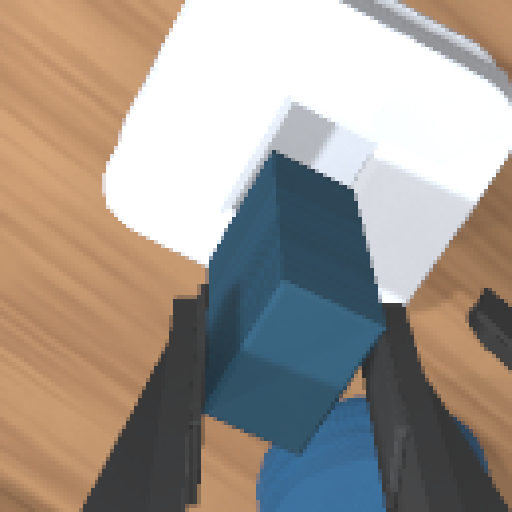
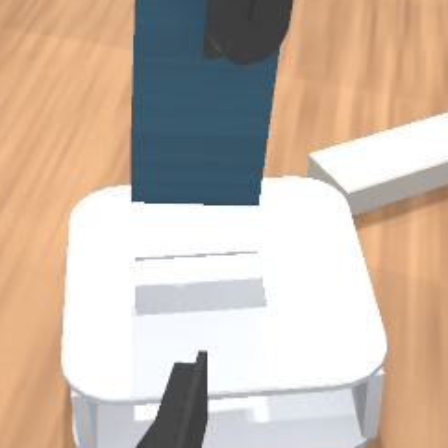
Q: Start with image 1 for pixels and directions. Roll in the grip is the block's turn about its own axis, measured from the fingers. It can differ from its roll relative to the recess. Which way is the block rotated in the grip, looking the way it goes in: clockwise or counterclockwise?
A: clockwise
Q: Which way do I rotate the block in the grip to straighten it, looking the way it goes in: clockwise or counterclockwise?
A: counterclockwise
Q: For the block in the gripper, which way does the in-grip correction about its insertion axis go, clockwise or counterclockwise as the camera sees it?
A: counterclockwise
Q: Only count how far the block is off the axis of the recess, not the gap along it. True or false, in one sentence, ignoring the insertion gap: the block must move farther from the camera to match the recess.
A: True, it must move farther from the camera.
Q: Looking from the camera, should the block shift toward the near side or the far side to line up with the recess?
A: Far side
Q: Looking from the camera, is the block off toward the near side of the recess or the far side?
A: Near side
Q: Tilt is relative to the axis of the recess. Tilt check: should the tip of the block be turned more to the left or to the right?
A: right
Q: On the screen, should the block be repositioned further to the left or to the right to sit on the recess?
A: It should be repositioned further to the right.
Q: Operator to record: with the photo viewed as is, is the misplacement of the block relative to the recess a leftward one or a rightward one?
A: Leftward
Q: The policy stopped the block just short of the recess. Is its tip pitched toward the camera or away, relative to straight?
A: Its tip is pitched away from the camera.
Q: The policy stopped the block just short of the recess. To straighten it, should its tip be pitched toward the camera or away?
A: Its tip should be pitched toward the camera.
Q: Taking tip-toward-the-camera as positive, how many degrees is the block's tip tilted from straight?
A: -4.5 degrees
